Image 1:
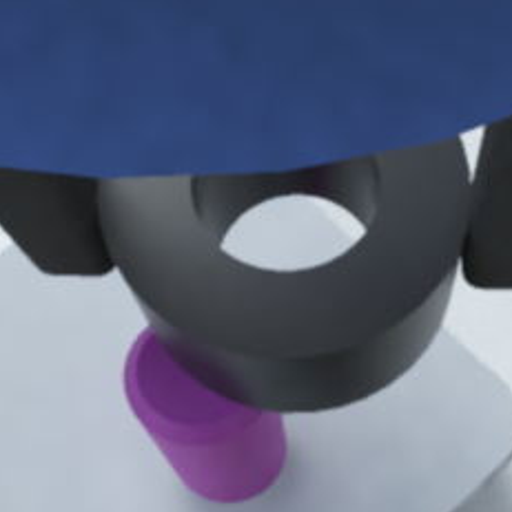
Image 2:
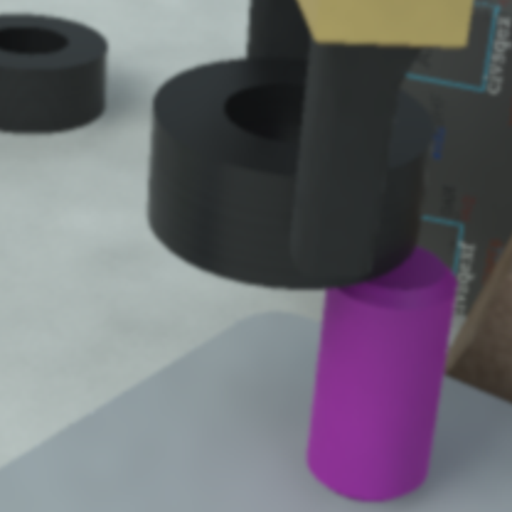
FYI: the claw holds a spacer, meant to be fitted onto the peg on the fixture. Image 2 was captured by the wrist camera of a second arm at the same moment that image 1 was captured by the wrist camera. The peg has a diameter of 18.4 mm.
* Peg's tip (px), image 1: x=196, y=369
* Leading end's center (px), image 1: x=297, y=266
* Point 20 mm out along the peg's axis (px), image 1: x=164, y=292
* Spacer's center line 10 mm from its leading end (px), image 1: x=291, y=221
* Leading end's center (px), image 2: x=284, y=220
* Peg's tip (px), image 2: x=394, y=264
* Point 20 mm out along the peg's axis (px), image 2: x=412, y=133
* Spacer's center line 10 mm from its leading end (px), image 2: x=290, y=158
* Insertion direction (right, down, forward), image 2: [-0.13, 0.89, 0.44]
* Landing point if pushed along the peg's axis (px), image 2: x=283, y=225
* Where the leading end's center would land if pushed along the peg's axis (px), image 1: x=297, y=269
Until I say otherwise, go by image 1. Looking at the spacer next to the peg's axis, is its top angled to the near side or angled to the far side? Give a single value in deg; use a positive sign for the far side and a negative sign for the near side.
1
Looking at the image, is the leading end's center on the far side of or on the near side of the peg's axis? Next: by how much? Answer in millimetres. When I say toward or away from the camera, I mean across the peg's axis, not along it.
10.6 mm to the far side
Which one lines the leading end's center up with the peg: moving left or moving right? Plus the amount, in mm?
14.7 mm left
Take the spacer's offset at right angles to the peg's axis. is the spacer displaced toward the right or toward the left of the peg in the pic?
toward the right
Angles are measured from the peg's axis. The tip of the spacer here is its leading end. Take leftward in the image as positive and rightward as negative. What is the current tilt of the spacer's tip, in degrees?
-2°
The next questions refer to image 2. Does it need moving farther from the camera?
No.
